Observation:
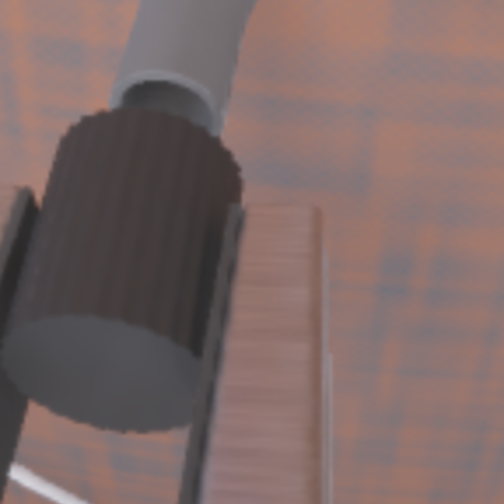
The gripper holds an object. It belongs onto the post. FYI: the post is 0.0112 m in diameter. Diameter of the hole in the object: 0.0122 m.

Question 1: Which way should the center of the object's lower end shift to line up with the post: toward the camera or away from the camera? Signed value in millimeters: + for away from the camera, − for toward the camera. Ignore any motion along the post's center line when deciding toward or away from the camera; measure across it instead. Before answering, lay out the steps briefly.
Leading end at x=149, y=173, post at x=166, y=115
Gap along the axis ≈ 8.1 mm
Pushed straight on, it lands at x=165, y=111
Its miss has a component of 3.3 px toward the camera
Scale that way ≈ 7.17 px/mm
Offset = 3.3 / 7.17 = 0.5 mm
Final answer: 0.5

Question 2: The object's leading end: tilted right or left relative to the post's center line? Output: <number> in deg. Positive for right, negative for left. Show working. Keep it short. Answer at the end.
Leading end at x=149, y=173
20 mm back along its center line: x=112, y=354
If it were straight, that would be at x=103, y=355
The difference has a component of 8.7 px right
At about 13.1 px/mm, that's 8.7 / 13.1 = 0.7 mm
Its rear end leans asin(0.7 / 20) = 2° that way, so its leading end points left
Final answer: -2
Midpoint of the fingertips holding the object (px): x=142, y=244
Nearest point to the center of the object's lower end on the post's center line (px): x=149, y=177
